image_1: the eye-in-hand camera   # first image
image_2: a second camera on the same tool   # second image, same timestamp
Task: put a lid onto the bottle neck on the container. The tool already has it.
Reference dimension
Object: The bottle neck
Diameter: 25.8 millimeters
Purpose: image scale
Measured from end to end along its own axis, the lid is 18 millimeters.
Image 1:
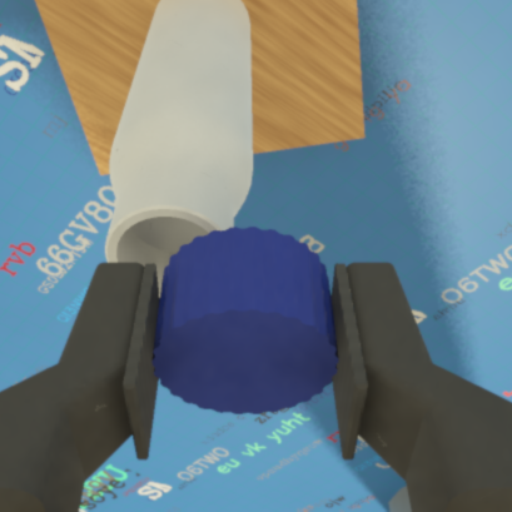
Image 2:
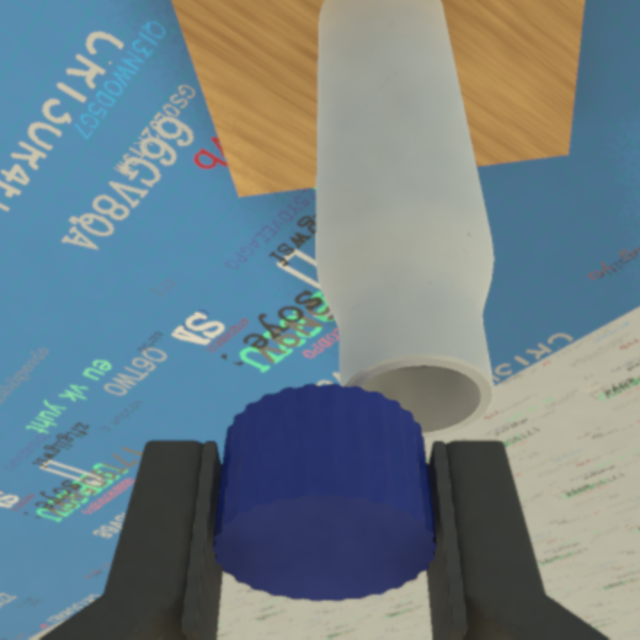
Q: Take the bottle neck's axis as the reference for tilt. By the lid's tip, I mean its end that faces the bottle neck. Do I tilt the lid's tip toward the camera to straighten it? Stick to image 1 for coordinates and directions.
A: No.
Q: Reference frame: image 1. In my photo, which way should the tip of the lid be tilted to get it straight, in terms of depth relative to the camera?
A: Away from the camera
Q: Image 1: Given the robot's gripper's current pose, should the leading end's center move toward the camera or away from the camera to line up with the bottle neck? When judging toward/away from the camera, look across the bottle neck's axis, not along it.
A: Away
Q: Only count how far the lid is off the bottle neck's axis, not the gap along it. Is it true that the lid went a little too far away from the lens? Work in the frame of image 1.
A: No
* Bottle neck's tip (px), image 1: x=168, y=257
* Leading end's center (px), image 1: x=245, y=285
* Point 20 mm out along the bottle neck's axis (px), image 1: x=157, y=333
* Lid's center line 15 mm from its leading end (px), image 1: x=245, y=351
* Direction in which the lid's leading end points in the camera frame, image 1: [0.00, -0.68, 0.73]
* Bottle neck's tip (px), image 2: x=417, y=401
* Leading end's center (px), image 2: x=324, y=446
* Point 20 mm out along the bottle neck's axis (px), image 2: x=428, y=516
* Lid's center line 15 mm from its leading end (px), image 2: x=324, y=533
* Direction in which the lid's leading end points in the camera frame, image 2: [0.00, -0.69, 0.72]
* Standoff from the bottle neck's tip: 8.2 mm
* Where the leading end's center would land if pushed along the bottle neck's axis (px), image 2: x=324, y=402
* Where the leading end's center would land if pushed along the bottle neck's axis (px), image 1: x=245, y=256
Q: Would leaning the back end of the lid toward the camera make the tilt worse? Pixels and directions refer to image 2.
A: Yes
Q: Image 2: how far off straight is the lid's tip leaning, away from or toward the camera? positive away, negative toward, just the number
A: +5°
